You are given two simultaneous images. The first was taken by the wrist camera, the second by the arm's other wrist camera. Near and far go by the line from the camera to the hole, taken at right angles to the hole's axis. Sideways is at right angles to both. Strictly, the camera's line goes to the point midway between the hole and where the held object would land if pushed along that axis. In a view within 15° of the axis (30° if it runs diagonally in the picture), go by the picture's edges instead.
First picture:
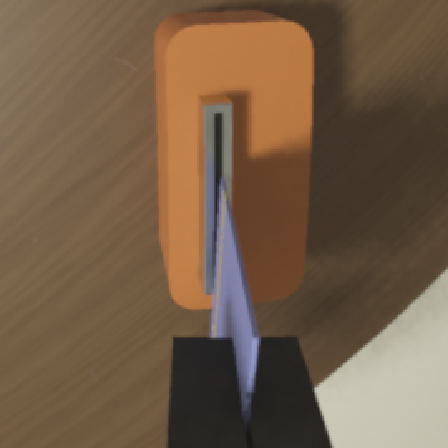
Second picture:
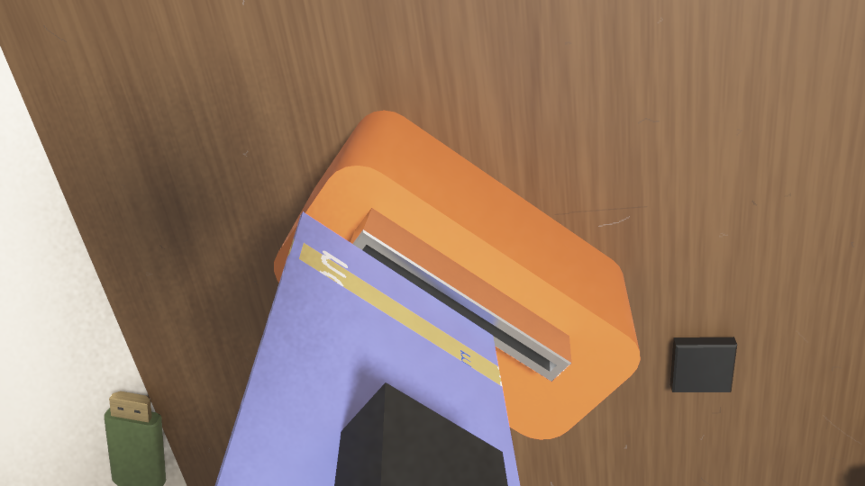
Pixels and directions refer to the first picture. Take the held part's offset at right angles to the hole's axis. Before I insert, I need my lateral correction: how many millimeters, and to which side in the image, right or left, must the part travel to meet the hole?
7 mm, right
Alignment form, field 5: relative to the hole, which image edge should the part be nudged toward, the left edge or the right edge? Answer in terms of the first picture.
Right edge
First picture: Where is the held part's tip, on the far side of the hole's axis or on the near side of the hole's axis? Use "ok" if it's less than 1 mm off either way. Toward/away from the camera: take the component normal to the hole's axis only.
far side
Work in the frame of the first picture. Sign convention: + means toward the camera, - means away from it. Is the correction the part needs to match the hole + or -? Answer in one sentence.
The correction is +.
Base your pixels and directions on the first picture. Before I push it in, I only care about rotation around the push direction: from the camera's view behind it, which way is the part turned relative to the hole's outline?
Clockwise
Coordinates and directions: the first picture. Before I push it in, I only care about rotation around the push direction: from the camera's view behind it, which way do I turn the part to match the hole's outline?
Counterclockwise
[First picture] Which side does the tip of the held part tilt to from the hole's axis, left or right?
right
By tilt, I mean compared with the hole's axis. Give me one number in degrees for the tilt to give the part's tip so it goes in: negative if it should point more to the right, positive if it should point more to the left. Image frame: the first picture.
+5°
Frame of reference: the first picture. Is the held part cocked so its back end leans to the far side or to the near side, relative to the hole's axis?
near side
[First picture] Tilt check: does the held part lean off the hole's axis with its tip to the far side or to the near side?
far side
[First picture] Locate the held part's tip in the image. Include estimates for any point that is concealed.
(216, 263)
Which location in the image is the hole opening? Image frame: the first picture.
(218, 206)
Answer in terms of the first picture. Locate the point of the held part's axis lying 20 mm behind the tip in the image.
(220, 294)
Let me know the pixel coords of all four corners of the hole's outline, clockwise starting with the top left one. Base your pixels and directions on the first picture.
(213, 113), (223, 112), (221, 287), (212, 288)
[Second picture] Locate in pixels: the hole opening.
(461, 310)
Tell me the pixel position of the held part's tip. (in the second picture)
(401, 277)
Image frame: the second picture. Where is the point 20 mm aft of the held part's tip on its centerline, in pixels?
(400, 325)
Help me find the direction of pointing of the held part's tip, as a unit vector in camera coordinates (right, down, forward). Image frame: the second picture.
[-0.03, -0.45, 0.89]
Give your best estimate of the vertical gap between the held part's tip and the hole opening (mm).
3
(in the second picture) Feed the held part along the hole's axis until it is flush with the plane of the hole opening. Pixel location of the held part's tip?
(403, 269)
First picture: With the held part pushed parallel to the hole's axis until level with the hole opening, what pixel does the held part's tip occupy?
(215, 258)
